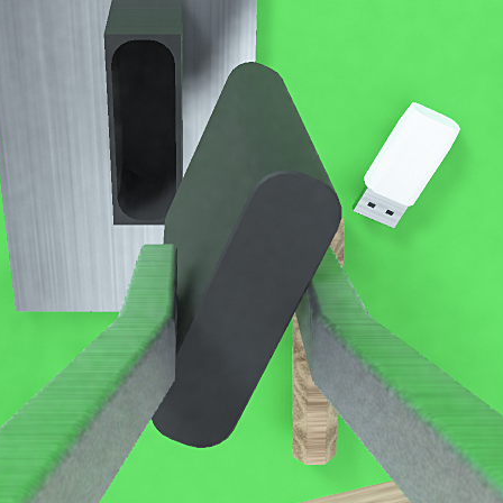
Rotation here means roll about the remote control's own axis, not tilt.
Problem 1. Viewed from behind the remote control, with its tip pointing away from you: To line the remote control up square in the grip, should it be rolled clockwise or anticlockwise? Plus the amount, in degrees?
23° anticlockwise
